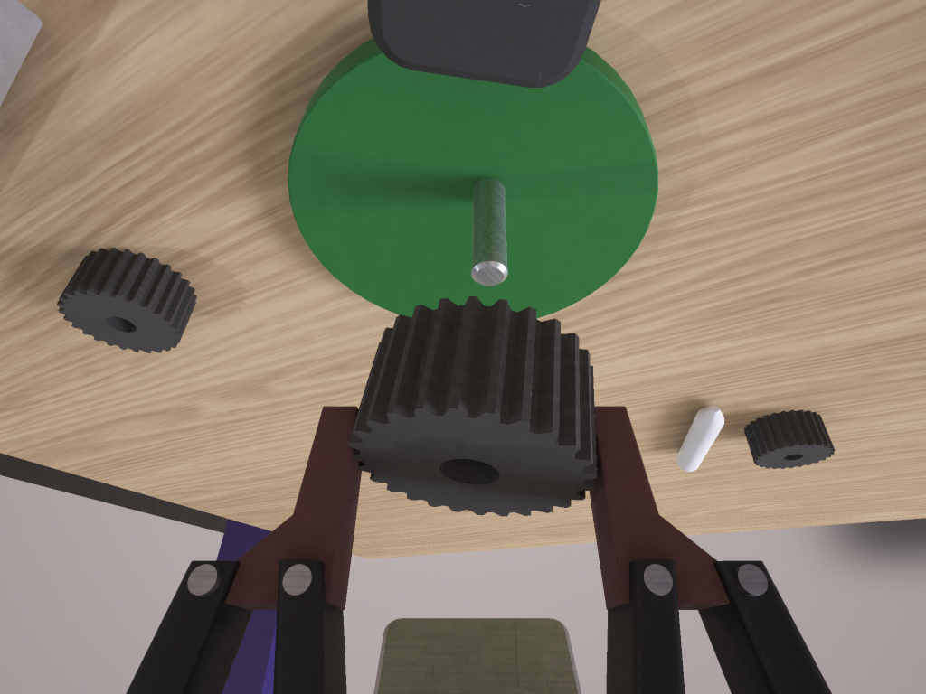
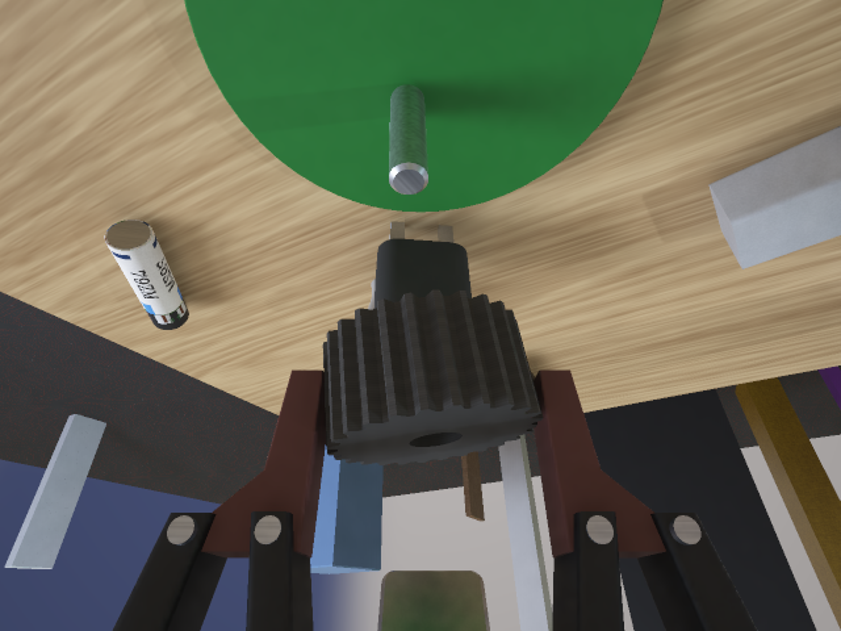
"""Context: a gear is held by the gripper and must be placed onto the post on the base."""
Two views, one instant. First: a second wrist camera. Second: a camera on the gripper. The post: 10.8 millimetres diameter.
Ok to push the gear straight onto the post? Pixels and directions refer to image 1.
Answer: Not yet. Tilt the gear's rear end 6.2 deg to the right and 4.6 deg further from the camera, pivoting on its leading end. Move the gear 2 mm to the right and 15 mm further from the camera. Then guide it straight on.
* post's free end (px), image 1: (489, 276)
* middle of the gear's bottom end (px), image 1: (483, 370)
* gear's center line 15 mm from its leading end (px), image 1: (475, 430)
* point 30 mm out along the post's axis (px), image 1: (490, 363)
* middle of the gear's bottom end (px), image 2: (421, 342)
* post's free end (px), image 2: (408, 182)
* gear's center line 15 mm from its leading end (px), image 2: (430, 400)
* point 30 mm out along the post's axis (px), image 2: (410, 269)
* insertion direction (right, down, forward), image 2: [-0.02, -0.84, 0.55]
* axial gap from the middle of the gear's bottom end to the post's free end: 41 mm
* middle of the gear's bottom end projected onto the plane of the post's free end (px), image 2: (417, 222)
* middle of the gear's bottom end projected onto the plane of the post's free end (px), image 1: (483, 239)
